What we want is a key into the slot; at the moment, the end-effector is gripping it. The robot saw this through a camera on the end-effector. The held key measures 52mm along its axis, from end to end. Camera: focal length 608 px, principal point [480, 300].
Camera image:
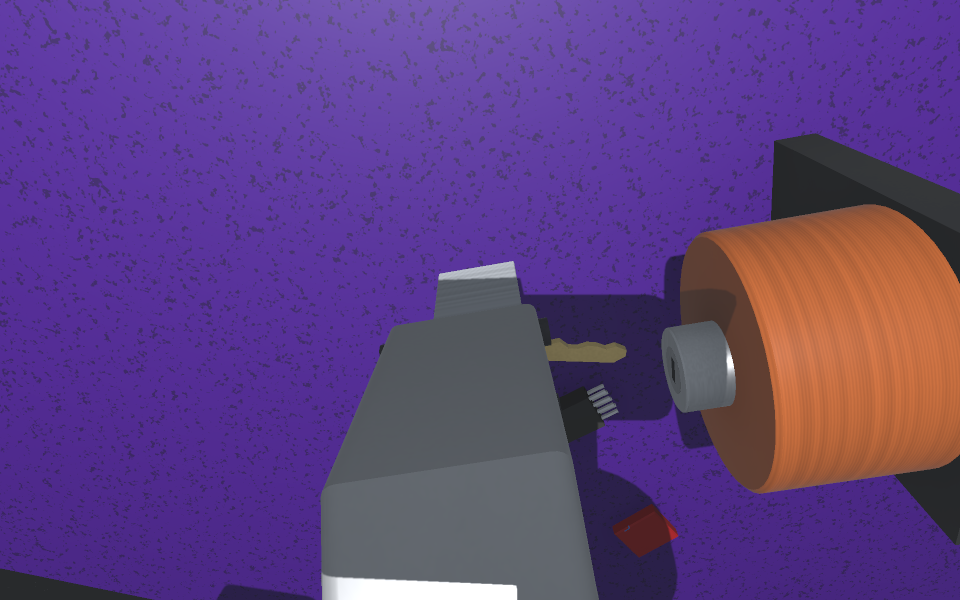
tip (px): [625, 351]
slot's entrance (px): [673, 370]
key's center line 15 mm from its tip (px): [570, 349]
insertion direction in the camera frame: [0.98, -0.17, -0.06]
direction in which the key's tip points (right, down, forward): [1.00, 0.03, 0.02]
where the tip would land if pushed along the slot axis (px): [659, 345]
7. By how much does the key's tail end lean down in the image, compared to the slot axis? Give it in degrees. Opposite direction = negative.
-11
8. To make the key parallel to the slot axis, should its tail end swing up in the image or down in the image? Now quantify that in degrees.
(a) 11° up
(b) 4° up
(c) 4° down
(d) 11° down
d
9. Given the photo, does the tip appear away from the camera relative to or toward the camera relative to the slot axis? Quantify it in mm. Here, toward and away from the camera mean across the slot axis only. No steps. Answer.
10 mm away
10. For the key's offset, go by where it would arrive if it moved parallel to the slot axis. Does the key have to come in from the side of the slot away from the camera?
Yes
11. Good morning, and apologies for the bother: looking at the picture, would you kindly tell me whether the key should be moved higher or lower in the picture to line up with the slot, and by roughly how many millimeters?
Lower, by 7 mm
